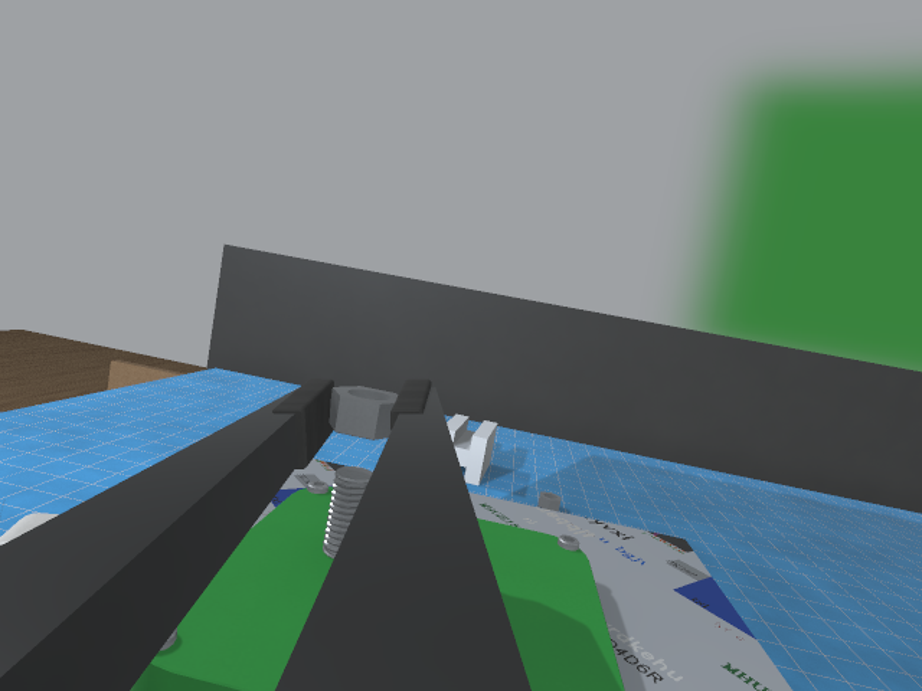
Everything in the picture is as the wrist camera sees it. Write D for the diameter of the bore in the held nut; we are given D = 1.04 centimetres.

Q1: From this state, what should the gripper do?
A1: It's lined up and straight, so slide it straight on.
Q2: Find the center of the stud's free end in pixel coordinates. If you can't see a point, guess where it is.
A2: (355,473)
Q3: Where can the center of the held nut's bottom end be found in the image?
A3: (363,428)
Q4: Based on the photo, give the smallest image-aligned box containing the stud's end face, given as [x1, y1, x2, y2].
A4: [335, 465, 375, 480]
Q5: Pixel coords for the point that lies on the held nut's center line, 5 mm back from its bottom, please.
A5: (367,408)
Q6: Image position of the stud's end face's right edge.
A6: (375,475)
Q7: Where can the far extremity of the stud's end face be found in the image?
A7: (356,466)
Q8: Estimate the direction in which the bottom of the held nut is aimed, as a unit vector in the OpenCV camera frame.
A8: [-0.18, 0.98, 0.09]
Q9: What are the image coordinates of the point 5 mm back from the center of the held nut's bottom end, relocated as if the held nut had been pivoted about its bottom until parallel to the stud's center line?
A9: (367,408)
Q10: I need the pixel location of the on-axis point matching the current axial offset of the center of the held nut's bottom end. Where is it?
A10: (363,428)
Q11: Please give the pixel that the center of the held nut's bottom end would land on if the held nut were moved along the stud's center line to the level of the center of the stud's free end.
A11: (356,473)
